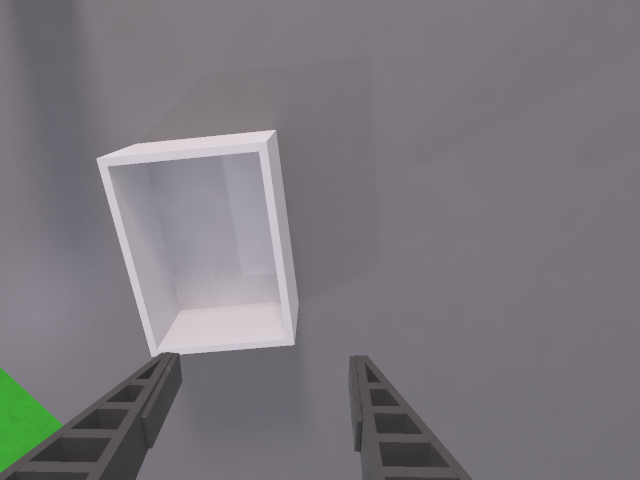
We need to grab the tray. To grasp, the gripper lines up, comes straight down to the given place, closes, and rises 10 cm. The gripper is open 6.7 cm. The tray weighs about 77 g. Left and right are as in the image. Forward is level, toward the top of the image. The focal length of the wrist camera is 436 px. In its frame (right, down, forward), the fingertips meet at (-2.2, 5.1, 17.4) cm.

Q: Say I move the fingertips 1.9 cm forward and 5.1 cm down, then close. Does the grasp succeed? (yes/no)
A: no
